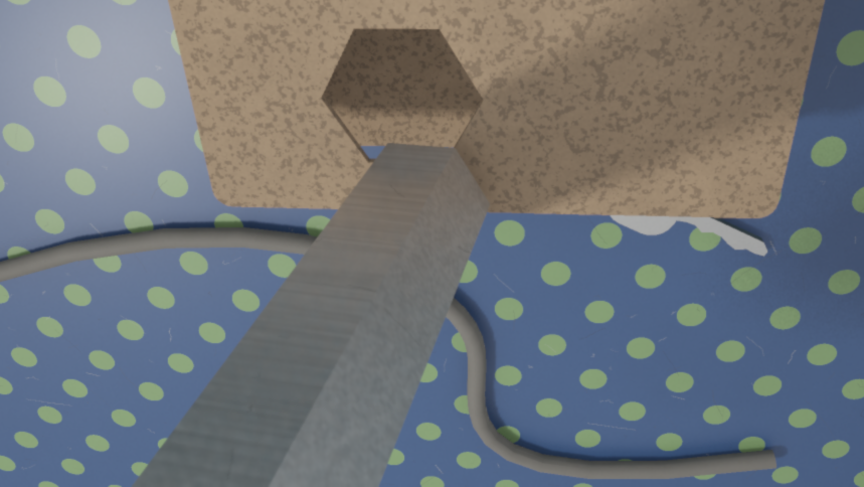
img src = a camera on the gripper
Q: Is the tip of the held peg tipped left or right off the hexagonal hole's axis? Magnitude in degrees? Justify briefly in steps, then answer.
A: Tip at [425, 196]
50 mm back along its center line: [351, 328]
If it were straight, that would be at [389, 332]
The difference has a component of 36.6 px left
At about 5.54 px/mm, that's 36.6 / 5.54 = 6.6 mm
Its rear end leans asin(6.6 / 50) = 8° that way, so its tip points right
Answer: 8° right
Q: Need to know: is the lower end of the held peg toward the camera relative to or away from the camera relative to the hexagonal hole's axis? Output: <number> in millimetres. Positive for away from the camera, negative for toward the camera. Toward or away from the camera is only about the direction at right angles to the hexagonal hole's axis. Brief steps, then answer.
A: Tip at [425, 196], hexagonal hole at [401, 99]
Gap along the axis ≈ 2.2 mm
Pushed straight in, it lands at [426, 191]
Its miss has a component of 79.1 px away from the camera
Scale that way ≈ 3.81 px/mm
Offset = 79.1 / 3.81 = 20.8 mm
Answer: 20.8
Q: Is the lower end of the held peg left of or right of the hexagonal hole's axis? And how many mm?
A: 12.3 mm right
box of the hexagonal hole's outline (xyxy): [324, 28, 478, 163]
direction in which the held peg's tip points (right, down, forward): [0.21, -0.50, 0.84]
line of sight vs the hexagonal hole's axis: 24°
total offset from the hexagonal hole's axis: 24.2 mm
